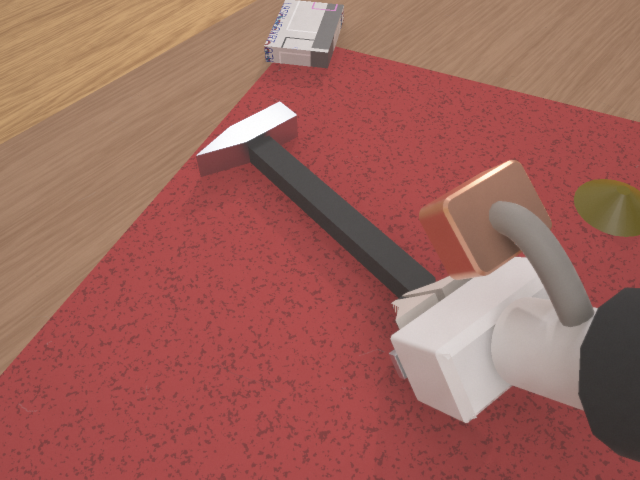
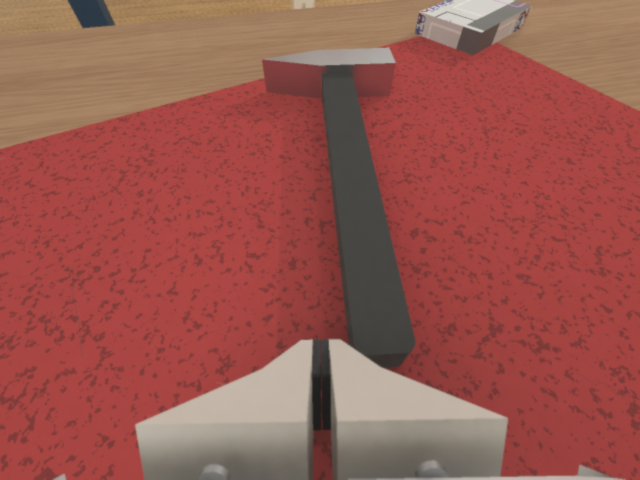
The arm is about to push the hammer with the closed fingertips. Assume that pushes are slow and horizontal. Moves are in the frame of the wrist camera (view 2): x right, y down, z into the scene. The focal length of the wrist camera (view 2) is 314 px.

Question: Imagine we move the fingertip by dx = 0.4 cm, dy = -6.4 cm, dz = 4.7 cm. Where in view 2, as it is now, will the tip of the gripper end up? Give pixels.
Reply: (329, 191)

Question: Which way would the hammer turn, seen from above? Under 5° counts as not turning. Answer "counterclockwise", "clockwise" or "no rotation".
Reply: no rotation

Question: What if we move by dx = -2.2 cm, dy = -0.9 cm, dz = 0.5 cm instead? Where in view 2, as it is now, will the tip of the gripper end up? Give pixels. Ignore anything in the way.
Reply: (256, 332)

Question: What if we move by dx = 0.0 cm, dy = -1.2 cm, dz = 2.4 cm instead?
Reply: (320, 310)

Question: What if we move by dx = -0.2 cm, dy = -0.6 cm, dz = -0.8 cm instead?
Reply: (313, 354)

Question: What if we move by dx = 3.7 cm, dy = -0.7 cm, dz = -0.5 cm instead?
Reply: (439, 348)
